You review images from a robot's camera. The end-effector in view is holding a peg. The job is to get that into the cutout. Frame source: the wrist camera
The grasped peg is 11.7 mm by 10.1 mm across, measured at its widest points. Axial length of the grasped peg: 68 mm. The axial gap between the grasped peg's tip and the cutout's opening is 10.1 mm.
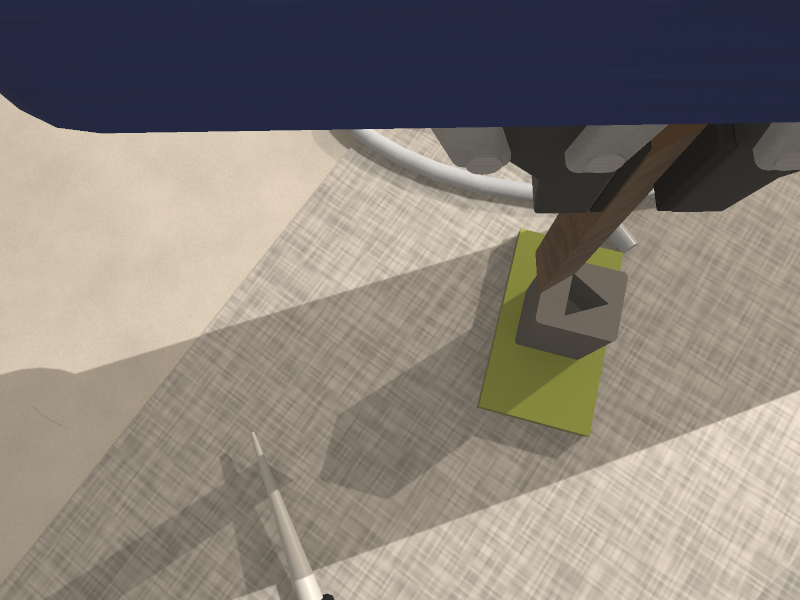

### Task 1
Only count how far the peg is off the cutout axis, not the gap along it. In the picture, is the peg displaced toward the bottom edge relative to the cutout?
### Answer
No
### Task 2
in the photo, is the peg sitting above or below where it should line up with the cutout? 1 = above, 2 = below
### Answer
1
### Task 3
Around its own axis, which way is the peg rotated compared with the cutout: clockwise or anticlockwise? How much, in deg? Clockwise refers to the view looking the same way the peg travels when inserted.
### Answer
anticlockwise, 15 degrees
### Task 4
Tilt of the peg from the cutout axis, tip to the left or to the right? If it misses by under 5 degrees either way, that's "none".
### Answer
none
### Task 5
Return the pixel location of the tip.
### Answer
[549, 272]
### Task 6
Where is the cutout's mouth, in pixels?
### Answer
[582, 297]
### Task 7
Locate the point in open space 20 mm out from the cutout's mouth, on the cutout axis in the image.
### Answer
[606, 275]
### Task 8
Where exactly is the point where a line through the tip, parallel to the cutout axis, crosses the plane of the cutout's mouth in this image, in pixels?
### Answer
[541, 284]
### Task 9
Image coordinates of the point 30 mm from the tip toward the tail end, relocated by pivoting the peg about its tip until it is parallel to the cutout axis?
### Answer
[583, 228]
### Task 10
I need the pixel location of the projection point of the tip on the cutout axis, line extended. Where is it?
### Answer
[593, 287]
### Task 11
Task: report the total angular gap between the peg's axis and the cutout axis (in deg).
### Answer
0 degrees
